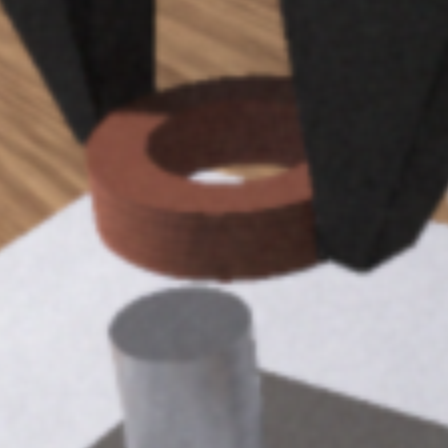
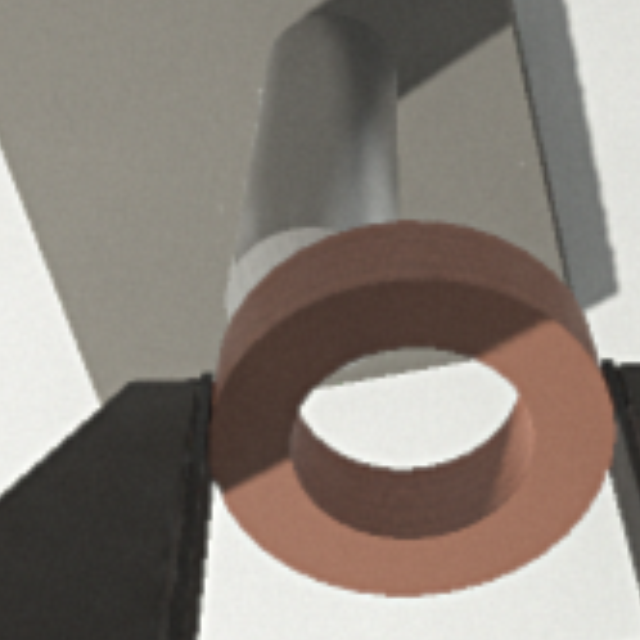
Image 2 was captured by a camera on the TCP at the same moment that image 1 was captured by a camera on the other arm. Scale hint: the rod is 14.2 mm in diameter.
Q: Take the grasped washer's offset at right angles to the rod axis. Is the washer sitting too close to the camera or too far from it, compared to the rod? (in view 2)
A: Too close
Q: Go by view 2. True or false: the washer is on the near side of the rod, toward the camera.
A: True
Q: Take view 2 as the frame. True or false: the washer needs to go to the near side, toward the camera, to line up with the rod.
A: False
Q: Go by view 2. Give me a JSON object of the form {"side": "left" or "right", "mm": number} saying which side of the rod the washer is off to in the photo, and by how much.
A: {"side": "right", "mm": 7.2}
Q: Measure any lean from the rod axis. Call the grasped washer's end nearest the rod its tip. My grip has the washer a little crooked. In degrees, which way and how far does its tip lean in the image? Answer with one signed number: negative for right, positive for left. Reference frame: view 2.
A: 2°
